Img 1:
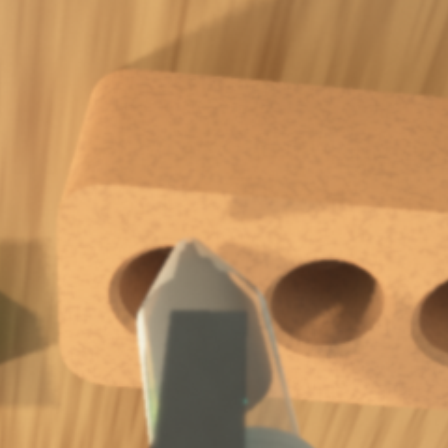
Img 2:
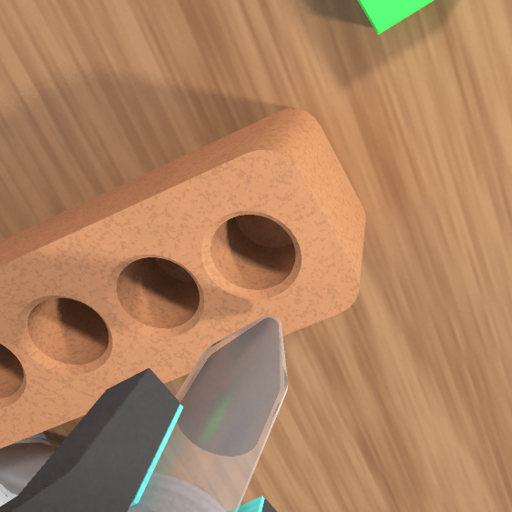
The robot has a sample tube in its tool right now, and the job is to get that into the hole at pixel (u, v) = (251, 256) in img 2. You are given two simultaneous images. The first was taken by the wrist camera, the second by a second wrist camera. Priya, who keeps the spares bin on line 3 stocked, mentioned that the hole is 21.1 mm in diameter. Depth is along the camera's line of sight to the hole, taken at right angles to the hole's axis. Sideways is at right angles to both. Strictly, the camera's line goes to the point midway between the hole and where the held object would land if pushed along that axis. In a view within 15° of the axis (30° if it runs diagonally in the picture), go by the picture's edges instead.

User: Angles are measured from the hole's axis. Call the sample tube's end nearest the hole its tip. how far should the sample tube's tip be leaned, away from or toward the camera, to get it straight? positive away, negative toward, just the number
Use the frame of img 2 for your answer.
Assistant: +8°
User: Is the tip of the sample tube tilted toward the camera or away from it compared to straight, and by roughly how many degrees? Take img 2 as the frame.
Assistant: Toward the camera, 8°
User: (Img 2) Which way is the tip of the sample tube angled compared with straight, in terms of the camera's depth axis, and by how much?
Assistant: Toward the camera, 8°
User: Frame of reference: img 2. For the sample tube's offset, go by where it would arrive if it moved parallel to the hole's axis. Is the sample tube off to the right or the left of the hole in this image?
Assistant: The right
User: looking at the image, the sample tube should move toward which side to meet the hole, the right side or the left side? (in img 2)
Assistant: the left side
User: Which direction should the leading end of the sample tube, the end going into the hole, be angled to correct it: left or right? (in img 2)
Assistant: left
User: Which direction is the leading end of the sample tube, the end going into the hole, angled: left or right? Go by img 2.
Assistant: right
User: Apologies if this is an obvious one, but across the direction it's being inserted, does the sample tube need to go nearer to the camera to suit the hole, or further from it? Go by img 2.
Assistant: nearer
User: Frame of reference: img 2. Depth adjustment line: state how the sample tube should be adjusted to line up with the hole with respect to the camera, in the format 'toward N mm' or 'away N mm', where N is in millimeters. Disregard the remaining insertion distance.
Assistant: toward 12.0 mm
